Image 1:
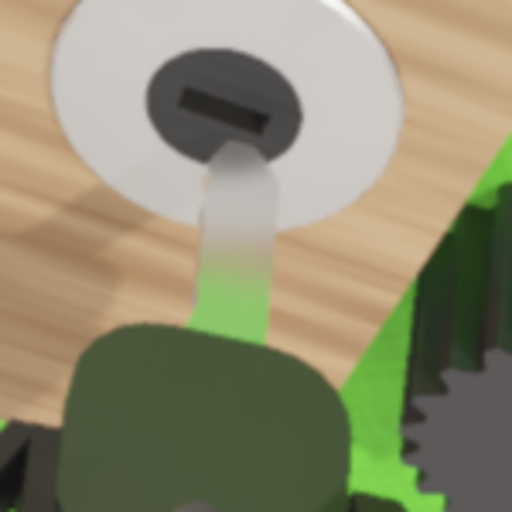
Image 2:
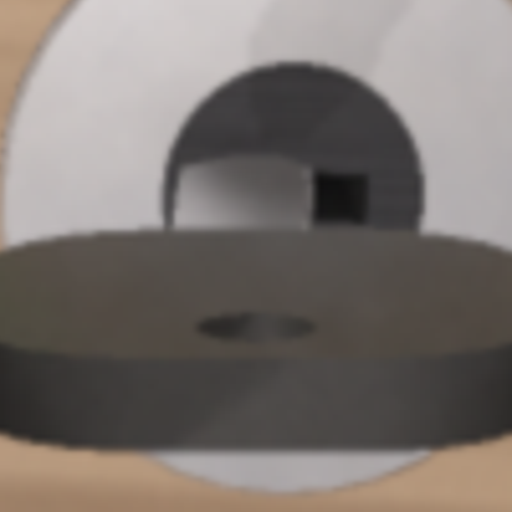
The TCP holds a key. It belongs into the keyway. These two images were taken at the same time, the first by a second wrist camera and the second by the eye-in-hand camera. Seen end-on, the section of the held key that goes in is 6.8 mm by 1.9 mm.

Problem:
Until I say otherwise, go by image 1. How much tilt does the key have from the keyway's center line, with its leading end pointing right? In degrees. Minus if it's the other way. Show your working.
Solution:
Leading end at (238, 151)
30 mm back along its center line: (203, 465)
If it were straight, that would be at (174, 455)
The difference has a component of 30.5 px right
At about 14.42 px/mm, that's 30.5 / 14.42 = 2.1 mm
Its back end leans asin(2.1 / 30) = 4° that way, so its leading end points left
=> -4
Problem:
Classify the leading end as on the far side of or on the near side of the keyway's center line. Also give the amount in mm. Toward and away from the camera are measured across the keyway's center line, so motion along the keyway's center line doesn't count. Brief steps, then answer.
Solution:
Image 1: leading end at (238, 151), keyway at (223, 110)
Image 2: leading end at (256, 176), keyway at (293, 195)
Let g be the gap along the axis, d the offset away from image 1's camera, and s the offset to the right in image 1
s ≈ 1.9 mm
In image 1 it looks 2.8 mm out along the axis: 0.69 g + 0.73 d - 0.01 s = 2.8
In image 2 it looks -1.5 mm out along the axis: 0.21 g - 0.93 d - 0.31 s = -1.5
Solving: g = 2.5 mm, d = 1.5 mm
=> 1.5 mm to the far side
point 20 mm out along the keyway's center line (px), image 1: (181, 299)
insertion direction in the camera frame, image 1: [0.16, -0.82, 0.56]
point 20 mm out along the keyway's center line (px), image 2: (336, 294)
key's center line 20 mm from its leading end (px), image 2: (256, 268)
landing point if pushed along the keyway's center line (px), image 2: (252, 167)
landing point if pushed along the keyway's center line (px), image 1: (243, 130)
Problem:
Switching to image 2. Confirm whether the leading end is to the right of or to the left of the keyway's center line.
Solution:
left
